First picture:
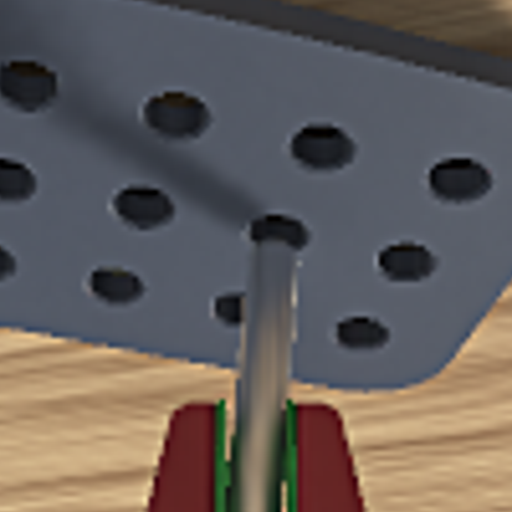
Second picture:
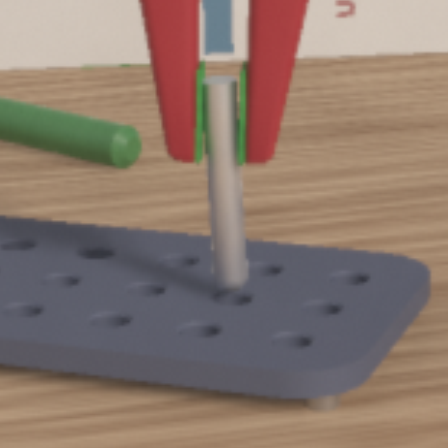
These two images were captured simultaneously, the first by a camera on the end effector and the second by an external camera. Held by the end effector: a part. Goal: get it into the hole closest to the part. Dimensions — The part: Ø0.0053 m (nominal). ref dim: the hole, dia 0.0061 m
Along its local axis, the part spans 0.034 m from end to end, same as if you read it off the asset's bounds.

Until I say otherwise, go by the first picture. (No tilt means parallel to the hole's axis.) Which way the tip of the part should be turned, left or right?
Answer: It should be turned to the left.

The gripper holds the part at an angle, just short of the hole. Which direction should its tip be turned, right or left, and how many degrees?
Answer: Left, 2 degrees

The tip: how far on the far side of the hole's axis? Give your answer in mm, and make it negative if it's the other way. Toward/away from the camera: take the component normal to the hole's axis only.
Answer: 0

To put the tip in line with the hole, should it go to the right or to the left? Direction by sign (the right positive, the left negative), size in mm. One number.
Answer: 0
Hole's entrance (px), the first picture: (276, 236)
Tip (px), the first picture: (274, 242)
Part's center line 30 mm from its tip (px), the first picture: (253, 499)
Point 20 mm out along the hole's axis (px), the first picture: (271, 397)
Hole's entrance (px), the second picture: (232, 298)
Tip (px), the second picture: (231, 291)
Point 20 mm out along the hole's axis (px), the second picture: (230, 173)
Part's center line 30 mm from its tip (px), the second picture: (220, 103)
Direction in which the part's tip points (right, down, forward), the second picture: [0.05, 0.94, 0.34]
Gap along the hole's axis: 1 mm
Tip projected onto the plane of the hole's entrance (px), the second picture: (231, 297)
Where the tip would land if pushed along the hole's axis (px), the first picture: (275, 234)

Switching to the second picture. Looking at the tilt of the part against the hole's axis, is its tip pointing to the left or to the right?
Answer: Right

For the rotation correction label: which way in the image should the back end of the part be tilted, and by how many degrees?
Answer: Right, 2°
